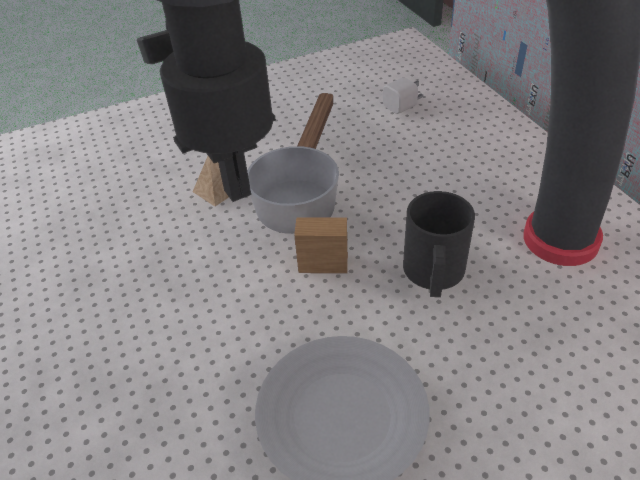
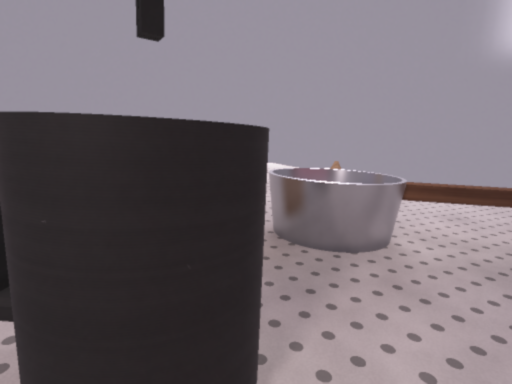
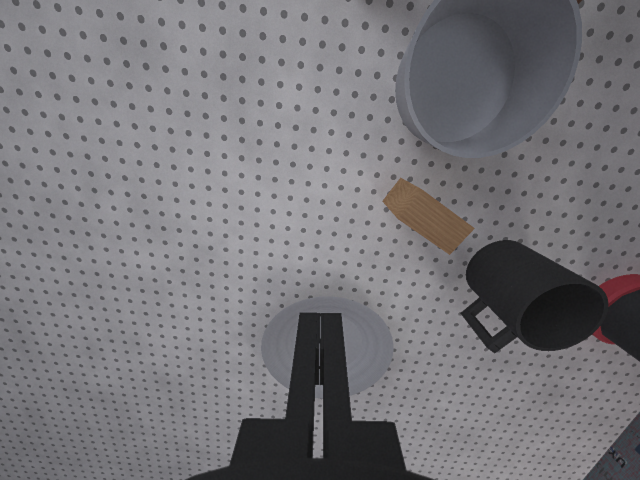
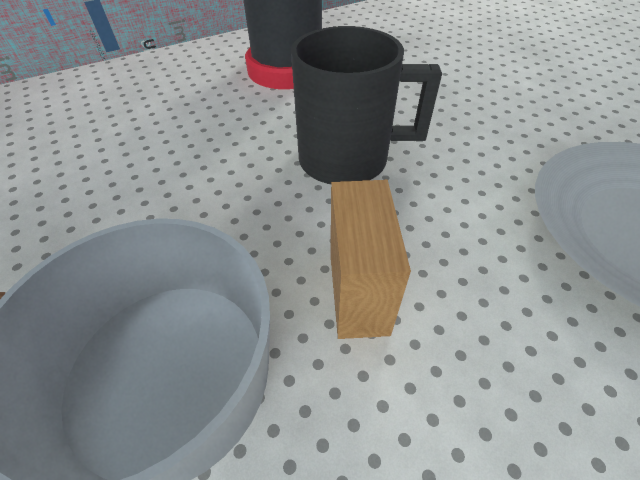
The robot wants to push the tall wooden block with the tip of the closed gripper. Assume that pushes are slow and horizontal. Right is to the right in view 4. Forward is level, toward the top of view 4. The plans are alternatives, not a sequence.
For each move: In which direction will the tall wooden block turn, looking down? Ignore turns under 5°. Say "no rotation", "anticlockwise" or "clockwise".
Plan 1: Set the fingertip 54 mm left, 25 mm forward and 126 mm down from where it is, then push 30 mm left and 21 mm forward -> clockwise
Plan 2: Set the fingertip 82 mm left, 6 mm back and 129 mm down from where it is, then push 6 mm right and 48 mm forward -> no rotation
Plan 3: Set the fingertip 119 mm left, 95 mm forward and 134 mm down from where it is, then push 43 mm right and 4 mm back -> clockwise
